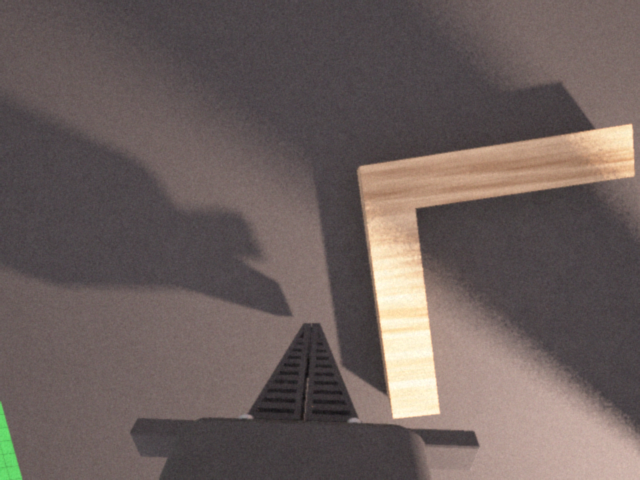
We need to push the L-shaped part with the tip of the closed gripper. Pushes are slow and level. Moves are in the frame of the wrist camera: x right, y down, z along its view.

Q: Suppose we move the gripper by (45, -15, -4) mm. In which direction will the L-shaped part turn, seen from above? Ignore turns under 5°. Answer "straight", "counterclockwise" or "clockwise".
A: counterclockwise
